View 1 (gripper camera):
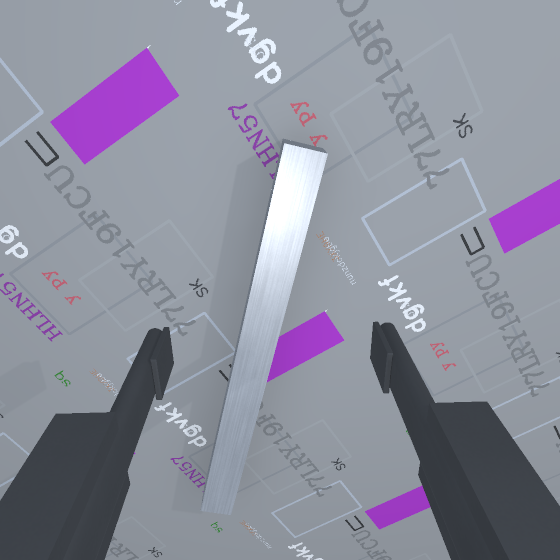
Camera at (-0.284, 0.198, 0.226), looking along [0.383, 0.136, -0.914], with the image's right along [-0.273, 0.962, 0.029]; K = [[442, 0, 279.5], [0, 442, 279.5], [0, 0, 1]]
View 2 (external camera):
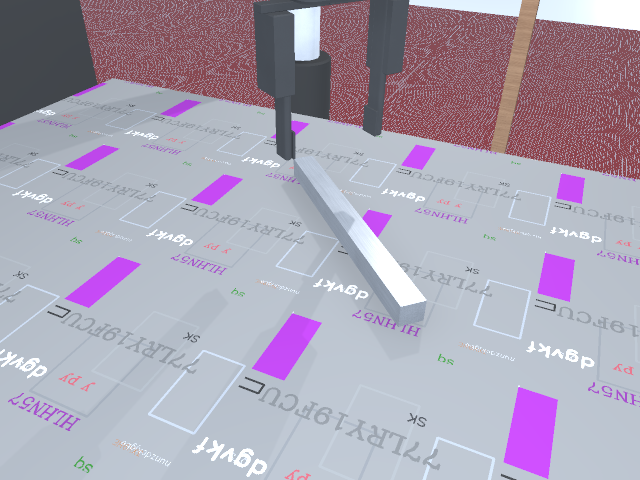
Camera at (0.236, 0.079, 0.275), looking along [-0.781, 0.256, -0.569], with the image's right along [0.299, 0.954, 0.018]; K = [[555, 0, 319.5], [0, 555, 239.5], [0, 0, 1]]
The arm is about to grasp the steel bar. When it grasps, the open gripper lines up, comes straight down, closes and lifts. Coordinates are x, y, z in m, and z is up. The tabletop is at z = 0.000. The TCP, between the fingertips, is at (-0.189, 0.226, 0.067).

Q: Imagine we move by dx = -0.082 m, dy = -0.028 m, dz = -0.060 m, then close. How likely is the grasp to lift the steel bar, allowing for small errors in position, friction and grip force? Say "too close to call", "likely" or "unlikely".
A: unlikely

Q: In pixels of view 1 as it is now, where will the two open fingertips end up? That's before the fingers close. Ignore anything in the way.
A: (169, 115) and (350, 113)

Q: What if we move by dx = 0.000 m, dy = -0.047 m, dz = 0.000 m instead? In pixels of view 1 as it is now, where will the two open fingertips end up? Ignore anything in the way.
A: (56, 319) and (264, 314)

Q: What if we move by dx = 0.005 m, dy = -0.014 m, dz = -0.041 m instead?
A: (157, 303) and (324, 299)
